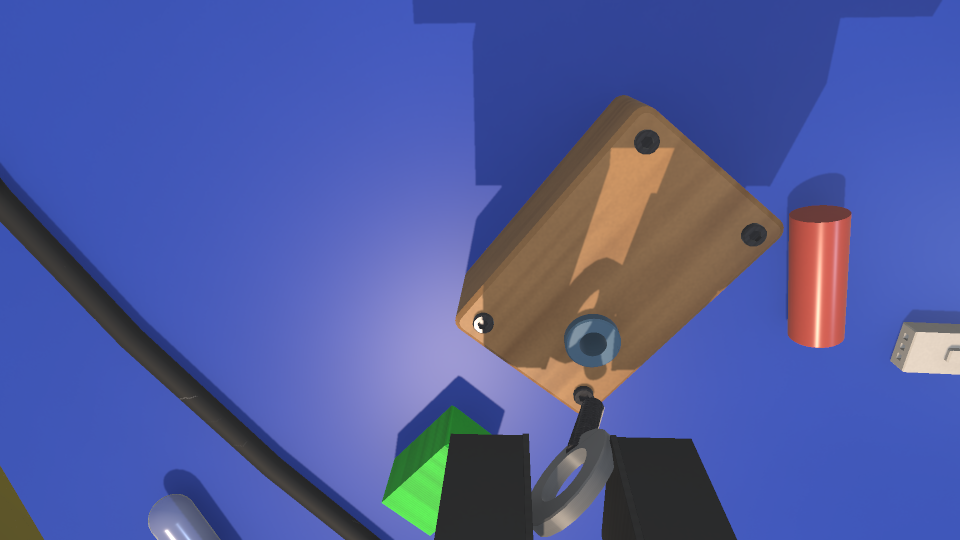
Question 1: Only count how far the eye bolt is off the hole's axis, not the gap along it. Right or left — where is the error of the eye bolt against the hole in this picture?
Left

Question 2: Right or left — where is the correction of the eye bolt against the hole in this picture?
Right

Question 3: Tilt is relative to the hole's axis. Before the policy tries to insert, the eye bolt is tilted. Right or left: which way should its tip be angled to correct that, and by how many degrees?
Left, 17 degrees

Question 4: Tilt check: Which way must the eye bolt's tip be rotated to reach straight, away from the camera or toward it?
The tip must be rotated 5° toward the camera.

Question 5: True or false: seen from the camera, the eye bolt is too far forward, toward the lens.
False
